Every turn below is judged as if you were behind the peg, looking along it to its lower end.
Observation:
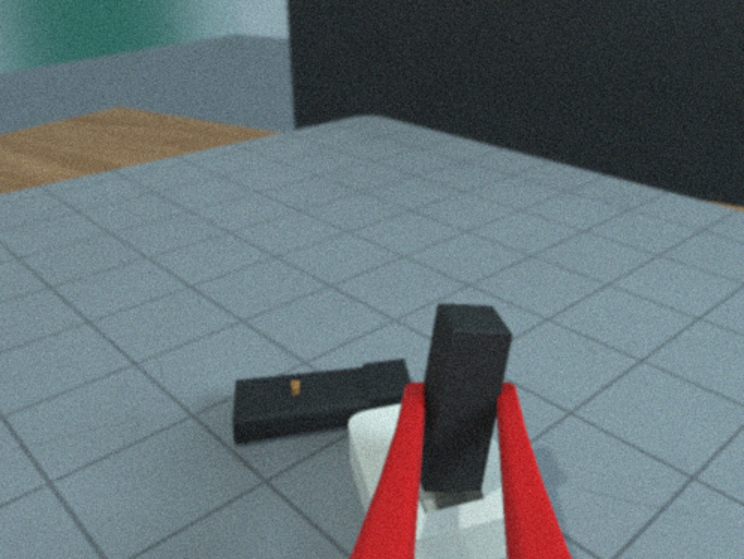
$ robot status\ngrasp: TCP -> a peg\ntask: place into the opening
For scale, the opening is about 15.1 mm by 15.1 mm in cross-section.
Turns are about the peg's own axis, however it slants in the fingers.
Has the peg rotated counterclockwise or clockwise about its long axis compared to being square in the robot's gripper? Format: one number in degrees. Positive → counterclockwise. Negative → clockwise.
15.8
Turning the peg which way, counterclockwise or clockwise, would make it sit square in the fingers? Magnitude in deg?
clockwise, 15.8°
